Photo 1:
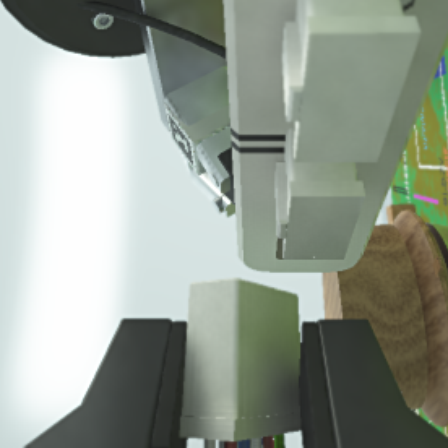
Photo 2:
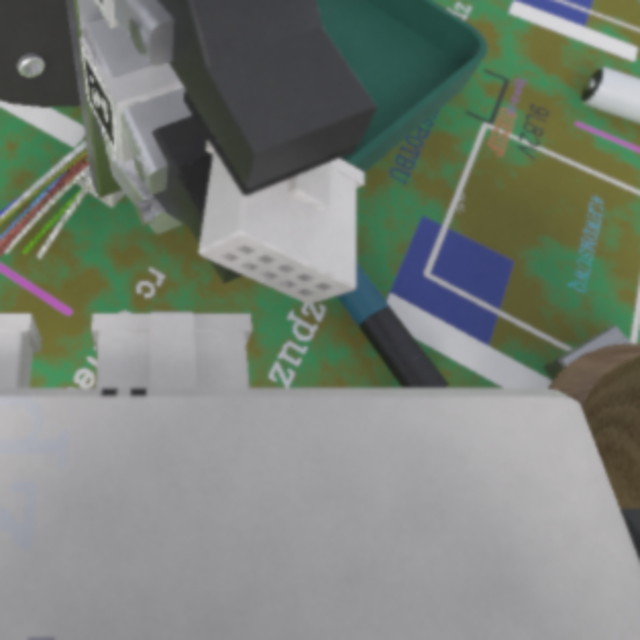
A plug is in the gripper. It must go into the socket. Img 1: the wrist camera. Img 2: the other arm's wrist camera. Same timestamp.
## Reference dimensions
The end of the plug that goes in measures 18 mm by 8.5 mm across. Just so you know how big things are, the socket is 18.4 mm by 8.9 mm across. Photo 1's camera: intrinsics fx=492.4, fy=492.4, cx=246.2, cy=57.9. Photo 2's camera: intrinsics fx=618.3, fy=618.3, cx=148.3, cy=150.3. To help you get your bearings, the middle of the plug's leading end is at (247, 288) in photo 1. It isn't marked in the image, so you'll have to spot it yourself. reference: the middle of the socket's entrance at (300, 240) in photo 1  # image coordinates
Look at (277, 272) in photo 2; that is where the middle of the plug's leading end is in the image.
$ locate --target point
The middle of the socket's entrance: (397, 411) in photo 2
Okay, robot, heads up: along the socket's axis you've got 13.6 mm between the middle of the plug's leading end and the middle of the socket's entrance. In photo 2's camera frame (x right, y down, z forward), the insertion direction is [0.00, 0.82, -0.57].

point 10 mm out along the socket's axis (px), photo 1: (304, 296)
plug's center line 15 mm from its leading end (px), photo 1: (246, 412)
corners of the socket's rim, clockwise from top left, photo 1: (279, 218), (329, 218), (319, 259), (275, 259)
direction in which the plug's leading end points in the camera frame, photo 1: [0.01, -0.84, 0.55]
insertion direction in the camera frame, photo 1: [0.01, -0.73, 0.69]
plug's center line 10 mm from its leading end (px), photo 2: (282, 200)
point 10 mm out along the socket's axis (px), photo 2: (380, 329)
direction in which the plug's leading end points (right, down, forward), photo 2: [-0.18, 0.81, -0.56]
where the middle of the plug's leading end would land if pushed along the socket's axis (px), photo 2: (292, 390)
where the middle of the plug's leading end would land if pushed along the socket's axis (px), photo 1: (247, 204)

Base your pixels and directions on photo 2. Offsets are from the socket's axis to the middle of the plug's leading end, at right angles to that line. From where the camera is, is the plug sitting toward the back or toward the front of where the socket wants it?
front

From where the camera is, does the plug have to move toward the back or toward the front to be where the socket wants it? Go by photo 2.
back

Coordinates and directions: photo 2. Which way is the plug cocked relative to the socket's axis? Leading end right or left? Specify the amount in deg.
left, 10 deg

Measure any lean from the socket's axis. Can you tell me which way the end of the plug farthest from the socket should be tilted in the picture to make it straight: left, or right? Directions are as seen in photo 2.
Left

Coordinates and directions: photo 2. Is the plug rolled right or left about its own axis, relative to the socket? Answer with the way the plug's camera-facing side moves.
right

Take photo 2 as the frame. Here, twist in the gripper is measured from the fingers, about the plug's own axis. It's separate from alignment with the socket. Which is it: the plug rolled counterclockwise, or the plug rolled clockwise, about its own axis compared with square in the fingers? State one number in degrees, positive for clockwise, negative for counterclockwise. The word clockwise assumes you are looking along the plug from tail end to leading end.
-31
